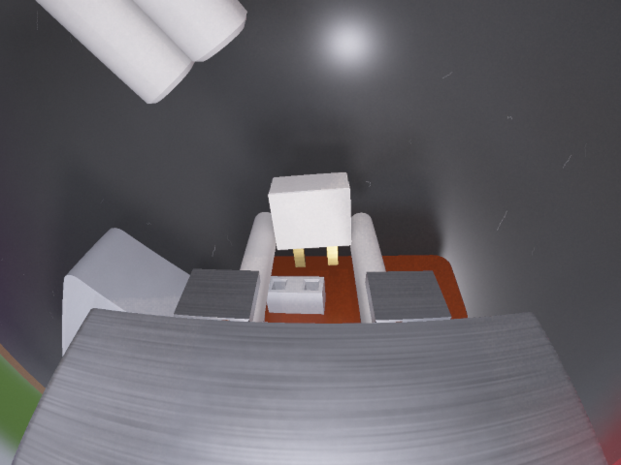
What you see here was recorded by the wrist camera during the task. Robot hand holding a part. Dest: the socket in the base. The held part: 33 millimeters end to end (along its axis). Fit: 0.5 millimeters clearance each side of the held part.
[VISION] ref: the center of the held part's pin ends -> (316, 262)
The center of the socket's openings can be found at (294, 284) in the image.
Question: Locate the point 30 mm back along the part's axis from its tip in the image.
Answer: (309, 189)
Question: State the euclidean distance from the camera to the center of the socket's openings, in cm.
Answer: 11.9 cm
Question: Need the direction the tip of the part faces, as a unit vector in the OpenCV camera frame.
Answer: [0.09, 0.84, 0.54]
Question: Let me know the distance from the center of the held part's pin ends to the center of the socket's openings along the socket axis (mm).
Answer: 3.4 mm
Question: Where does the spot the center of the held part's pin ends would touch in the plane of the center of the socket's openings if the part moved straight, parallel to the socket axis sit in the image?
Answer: (317, 269)
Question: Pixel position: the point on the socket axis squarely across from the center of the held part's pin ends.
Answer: (293, 277)
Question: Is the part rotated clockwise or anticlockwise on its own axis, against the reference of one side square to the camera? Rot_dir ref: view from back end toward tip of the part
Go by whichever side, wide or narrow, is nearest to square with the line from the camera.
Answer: clockwise
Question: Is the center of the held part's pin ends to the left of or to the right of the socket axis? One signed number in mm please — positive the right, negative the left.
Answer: 9.1
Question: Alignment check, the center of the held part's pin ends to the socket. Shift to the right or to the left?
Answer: left
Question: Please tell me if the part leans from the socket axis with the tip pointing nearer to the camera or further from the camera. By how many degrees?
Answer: further, 0.3°
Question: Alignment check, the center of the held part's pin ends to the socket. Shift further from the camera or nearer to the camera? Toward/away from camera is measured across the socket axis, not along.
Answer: nearer
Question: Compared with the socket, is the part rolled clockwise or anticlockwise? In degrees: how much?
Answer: anticlockwise, 5.7°
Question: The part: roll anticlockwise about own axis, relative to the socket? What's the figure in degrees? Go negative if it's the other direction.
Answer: 5.7
